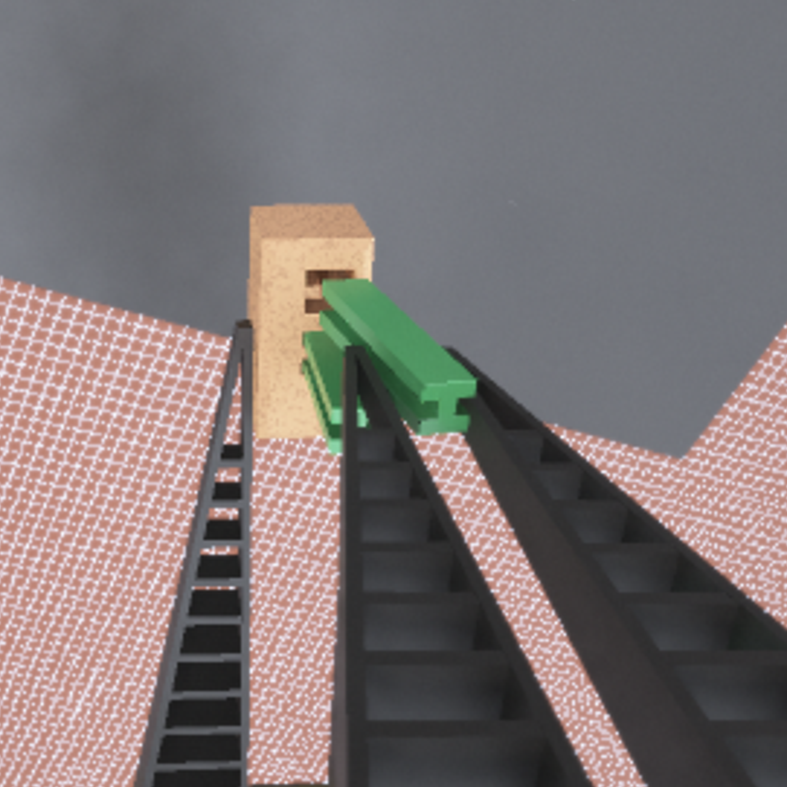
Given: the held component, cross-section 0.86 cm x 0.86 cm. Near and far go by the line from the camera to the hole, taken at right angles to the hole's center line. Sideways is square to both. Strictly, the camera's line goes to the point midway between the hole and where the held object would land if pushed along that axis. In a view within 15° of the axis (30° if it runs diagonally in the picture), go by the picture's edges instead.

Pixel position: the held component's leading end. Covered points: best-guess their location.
(342,300)

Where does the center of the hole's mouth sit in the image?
(329,292)

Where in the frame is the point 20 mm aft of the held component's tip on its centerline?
(388,347)

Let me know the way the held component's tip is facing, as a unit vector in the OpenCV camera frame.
[-0.24, -0.34, 0.91]

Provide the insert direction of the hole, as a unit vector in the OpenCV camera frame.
[-0.04, -0.35, 0.94]

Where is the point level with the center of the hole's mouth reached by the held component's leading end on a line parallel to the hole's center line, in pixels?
(337,289)

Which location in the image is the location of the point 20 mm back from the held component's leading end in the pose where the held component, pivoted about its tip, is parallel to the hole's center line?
(365,348)

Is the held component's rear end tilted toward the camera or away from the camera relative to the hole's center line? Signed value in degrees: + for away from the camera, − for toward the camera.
5

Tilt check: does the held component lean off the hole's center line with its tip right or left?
left

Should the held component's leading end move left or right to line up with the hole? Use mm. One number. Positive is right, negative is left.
-1.6

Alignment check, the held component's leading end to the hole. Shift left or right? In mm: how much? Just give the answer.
left, 1.6 mm
